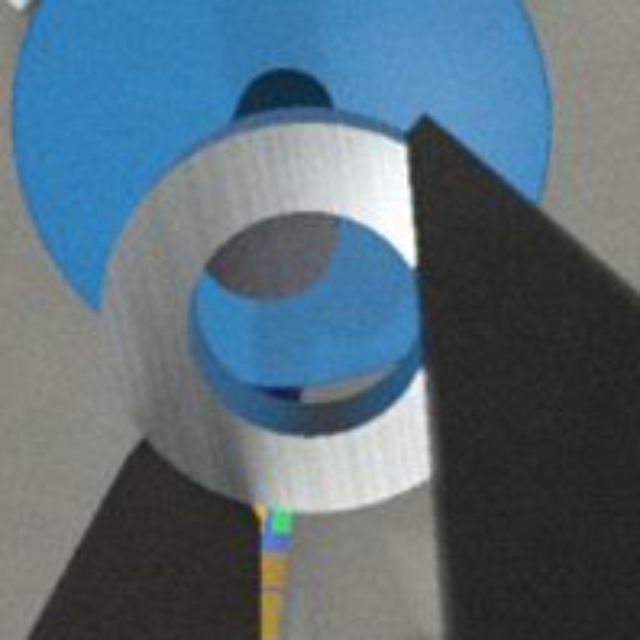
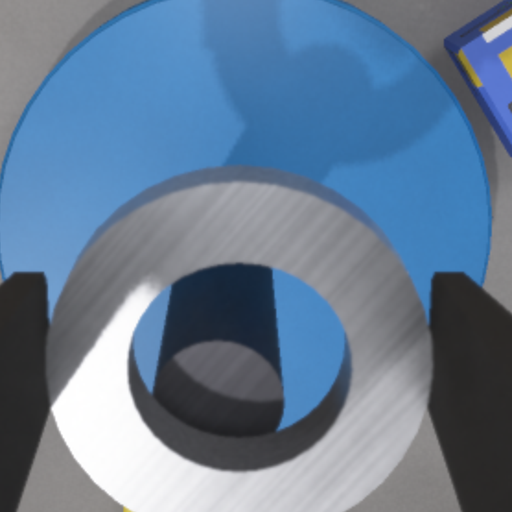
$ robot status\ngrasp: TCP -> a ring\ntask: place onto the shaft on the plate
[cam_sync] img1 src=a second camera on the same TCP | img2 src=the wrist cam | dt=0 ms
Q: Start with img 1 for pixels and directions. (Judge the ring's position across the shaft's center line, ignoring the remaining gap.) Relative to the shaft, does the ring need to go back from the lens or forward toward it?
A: Forward toward the lens, 6.7 mm.

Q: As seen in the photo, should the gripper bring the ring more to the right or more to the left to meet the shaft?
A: It should bring it more to the left.

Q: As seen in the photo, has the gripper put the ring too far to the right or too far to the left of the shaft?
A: It has put it too far to the right.
